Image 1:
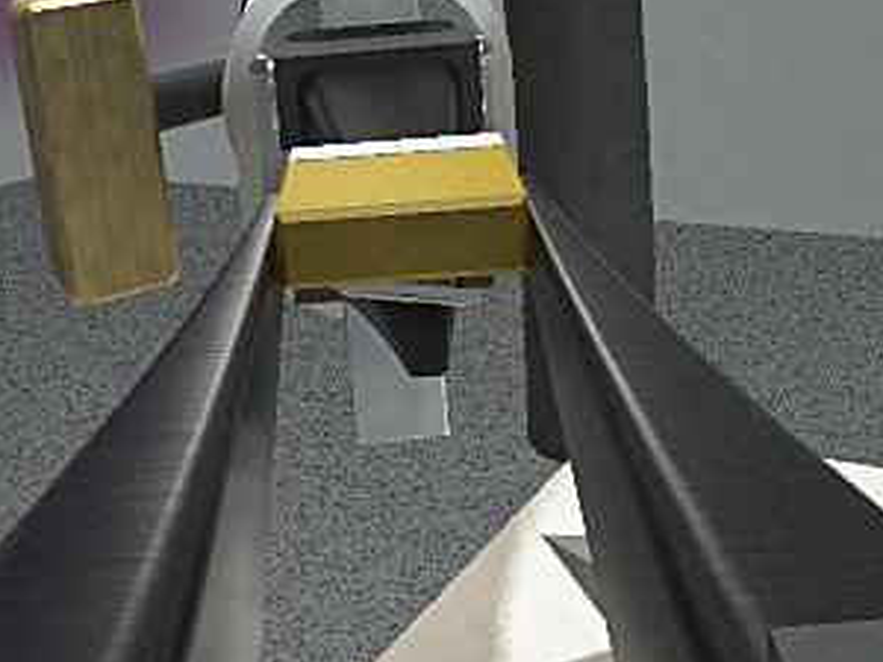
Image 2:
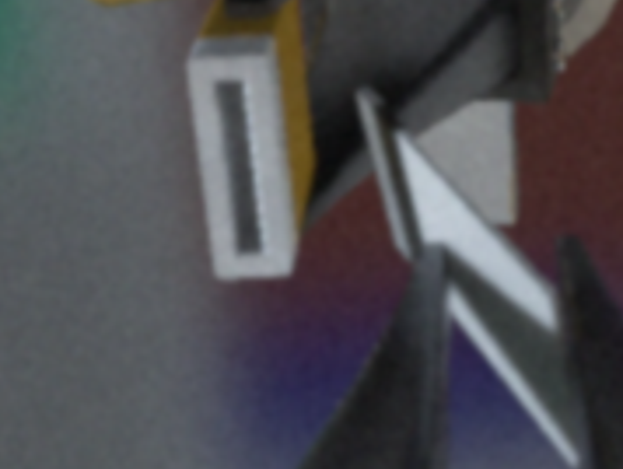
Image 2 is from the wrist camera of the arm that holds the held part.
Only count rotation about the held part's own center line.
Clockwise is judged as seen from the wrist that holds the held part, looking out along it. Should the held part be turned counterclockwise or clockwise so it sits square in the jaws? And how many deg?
clockwise, 9°
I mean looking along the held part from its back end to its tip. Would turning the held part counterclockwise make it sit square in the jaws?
no
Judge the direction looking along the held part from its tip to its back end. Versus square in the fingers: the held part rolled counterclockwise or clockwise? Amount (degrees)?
clockwise, 9°
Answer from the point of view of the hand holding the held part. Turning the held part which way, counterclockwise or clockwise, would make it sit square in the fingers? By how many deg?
clockwise, 9°
